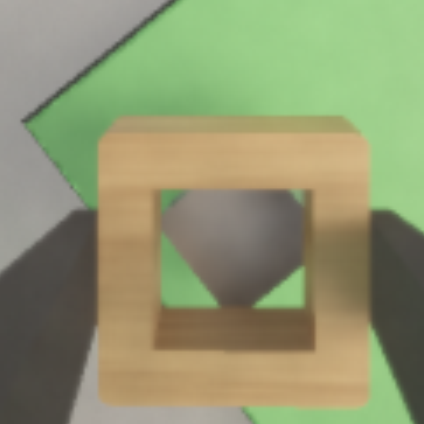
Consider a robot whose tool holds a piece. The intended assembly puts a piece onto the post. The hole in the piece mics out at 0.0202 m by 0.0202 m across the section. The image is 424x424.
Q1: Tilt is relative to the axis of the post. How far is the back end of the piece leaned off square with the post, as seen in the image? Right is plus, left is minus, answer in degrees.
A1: 4°
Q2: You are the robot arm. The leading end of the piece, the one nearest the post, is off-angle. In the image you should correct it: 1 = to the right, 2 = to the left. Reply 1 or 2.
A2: 1
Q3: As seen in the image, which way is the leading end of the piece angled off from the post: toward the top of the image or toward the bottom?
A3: top
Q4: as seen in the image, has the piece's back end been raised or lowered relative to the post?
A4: it's been lowered.
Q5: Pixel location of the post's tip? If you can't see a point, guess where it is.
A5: (242, 231)
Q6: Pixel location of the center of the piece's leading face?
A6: (232, 235)
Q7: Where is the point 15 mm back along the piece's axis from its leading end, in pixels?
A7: (233, 264)
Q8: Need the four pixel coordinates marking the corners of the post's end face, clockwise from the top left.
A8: (153, 221), (250, 142), (331, 242), (232, 323)
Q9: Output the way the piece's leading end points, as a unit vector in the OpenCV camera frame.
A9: [0.02, 0.01, 1.00]
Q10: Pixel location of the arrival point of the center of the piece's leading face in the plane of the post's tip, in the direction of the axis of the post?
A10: (233, 232)
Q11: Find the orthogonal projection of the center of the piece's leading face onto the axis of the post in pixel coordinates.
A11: (241, 234)
